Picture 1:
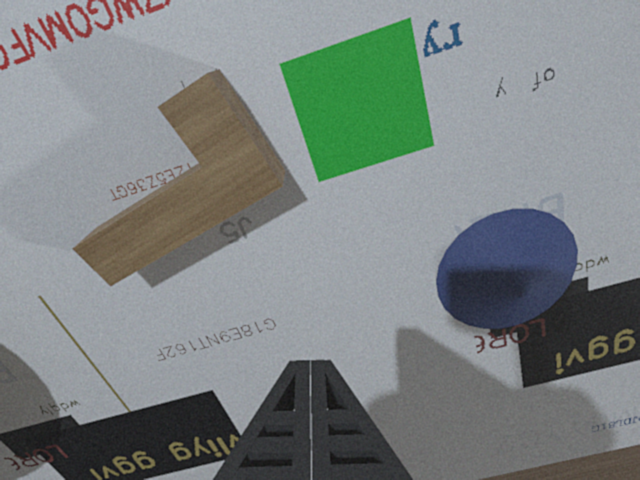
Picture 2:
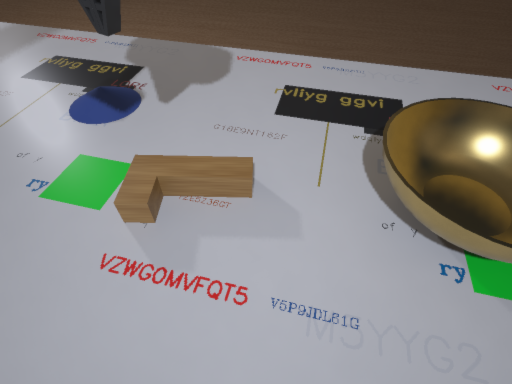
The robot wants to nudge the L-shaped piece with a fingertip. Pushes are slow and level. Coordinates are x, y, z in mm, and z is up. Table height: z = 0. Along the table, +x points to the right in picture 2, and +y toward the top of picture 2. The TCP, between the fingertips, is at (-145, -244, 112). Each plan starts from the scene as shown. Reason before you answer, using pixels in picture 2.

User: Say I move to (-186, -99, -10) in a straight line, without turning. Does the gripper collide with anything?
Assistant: Path of the gripper's tip: (109, 32) to (148, 89)
Height above the table: 112 mm to -10 mm
After 179 mm, a finger hits the table at (146, 89).
Answer: Yes

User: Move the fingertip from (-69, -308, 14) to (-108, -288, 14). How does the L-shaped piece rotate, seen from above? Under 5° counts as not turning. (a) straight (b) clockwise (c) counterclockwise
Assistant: Center of mass: (182, 181)
Path: (225, 197) to (179, 178)
The line of the push goes through the center of mass.
The fingertip meets that side 64° from head-on, so it slides along it, and the force ends up right of the center of mass.
That turns it counterclockwise.
Answer: c

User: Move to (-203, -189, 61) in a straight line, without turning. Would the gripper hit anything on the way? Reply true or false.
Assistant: Path of the gripper's tip: (109, 32) to (87, 67)
Height above the table: 112 mm to 61 mm
Nothing is in the way.
Answer: false

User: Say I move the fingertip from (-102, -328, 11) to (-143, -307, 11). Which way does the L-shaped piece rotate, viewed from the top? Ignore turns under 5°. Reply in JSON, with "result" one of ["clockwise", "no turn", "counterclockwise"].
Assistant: Center of mass: (182, 181)
Path: (178, 220) to (132, 199)
Looking along the push, its line passes 34 mm left of the center of mass.
Pushing on the left turns it clockwise.
Answer: {"result": "clockwise"}

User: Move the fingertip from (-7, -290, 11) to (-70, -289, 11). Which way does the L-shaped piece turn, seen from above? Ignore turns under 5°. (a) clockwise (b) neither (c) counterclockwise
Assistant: Center of mass: (182, 181)
Path: (301, 184) to (225, 182)
The line of the push goes through the center of mass.
That leaves almost no lever to turn it.
Answer: b

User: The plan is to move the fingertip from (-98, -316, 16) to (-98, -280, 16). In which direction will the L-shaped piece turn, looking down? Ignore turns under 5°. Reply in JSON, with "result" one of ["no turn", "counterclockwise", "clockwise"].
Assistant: Center of mass: (182, 181)
Path: (185, 203) to (193, 171)
Looking along the push, its line passes 8 mm right of the center of mass.
Pushing on the right turns it counterclockwise.
Answer: {"result": "counterclockwise"}

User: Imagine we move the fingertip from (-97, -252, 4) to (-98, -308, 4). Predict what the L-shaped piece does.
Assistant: Center of mass: (182, 181)
Path: (200, 159) to (189, 205)
Looking along the push, its line passes 8 mm left of the center of mass.
Pushing on the left turns it clockwise.
Answer: It slides, and turns clockwise by about 35° (seen from above).

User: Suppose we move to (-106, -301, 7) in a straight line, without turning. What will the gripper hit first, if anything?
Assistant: Path of the gripper's tip: (109, 32) to (180, 197)
Height above the table: 112 mm to 7 mm
After 107 mm, a finger hits the L-shaped piece at (177, 176).
Answer: The L-shaped piece
